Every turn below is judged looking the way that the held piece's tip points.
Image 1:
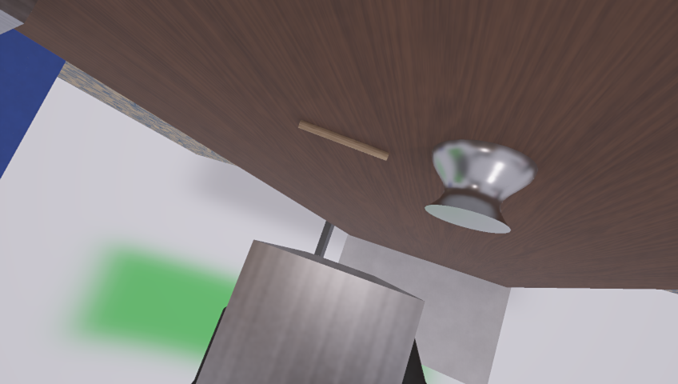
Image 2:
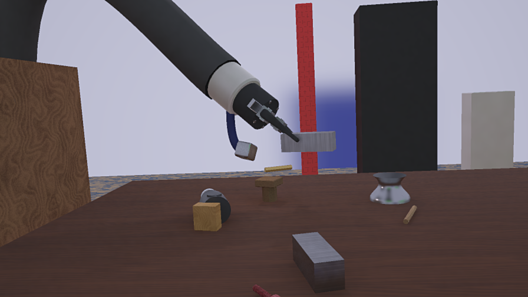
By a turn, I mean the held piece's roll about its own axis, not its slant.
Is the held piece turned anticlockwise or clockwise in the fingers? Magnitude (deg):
19 deg clockwise

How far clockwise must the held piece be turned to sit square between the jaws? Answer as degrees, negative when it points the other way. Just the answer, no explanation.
-19
